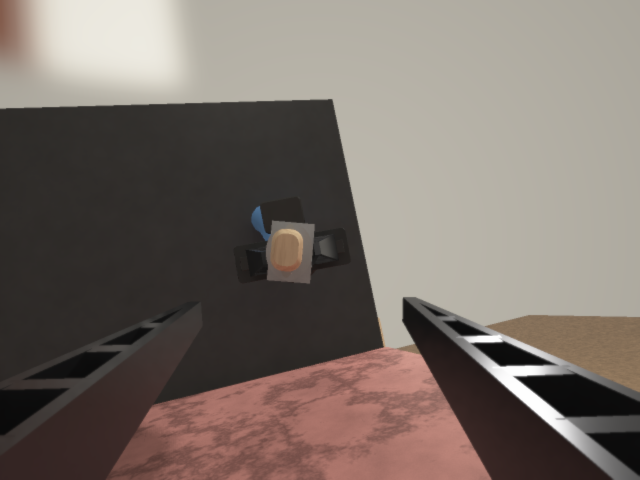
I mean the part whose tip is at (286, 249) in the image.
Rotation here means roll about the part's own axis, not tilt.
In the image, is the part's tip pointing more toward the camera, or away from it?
Toward
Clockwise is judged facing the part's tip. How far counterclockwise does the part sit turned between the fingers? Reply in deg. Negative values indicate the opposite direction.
-15
